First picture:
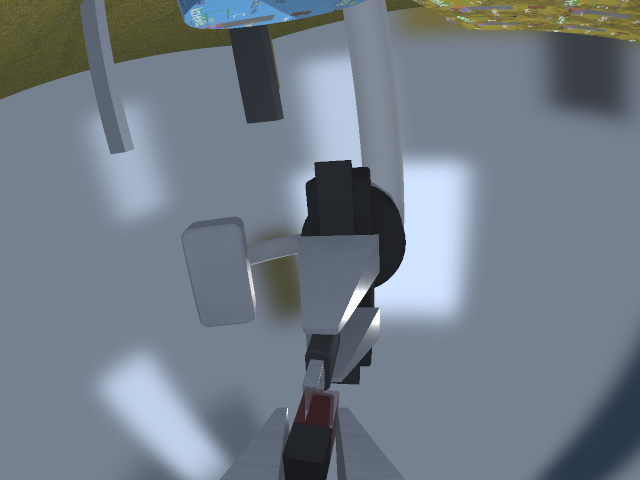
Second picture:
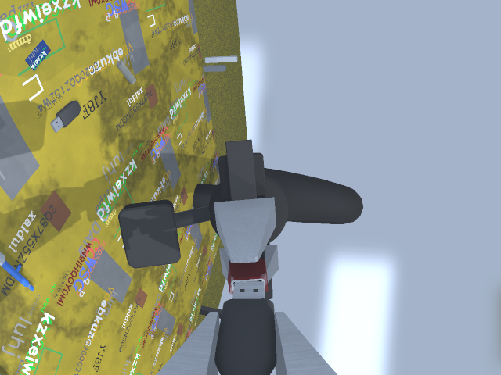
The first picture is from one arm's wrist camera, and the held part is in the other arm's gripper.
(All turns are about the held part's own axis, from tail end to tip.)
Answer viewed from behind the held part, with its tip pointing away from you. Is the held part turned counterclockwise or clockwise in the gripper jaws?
Counterclockwise
